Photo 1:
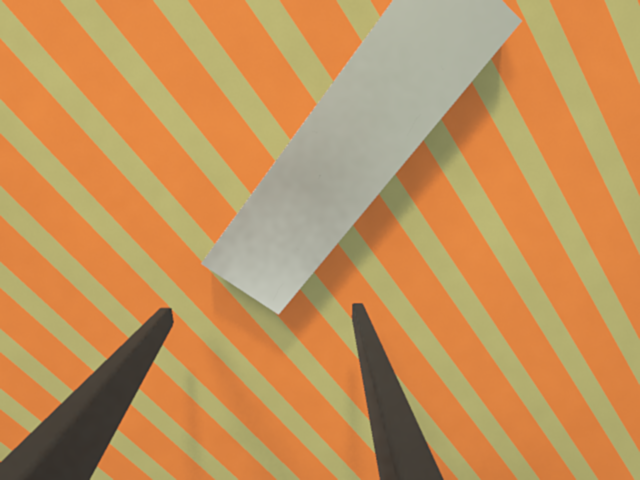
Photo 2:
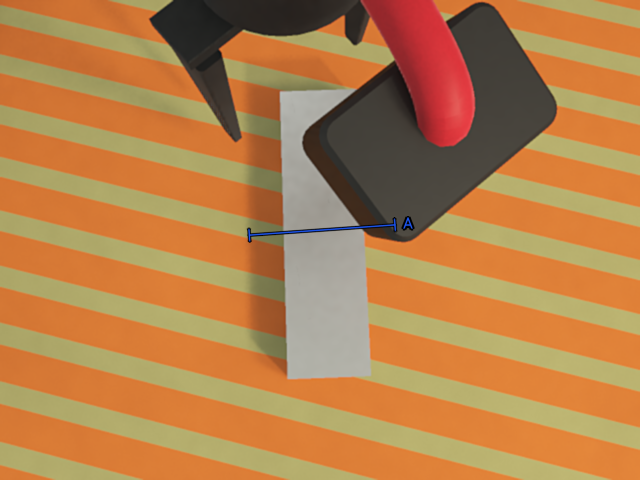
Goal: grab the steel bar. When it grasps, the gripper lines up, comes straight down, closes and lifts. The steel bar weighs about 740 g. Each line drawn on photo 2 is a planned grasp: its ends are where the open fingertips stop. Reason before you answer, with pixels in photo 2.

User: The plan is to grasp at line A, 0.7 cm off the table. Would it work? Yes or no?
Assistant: Open fingertips: (249, 235) and (394, 224)
Way in: clear.
The fingers overlap it by 0.8 cm from their tips.
Width at the pads: 4.1 cm
Once gripped, the pads press on it head-on.
Weight: about 740 g
Center of mass: (323, 231), 0.1 cm horizontally from the middle of where it's gripped
The pads can hold that.
Answer: Yes
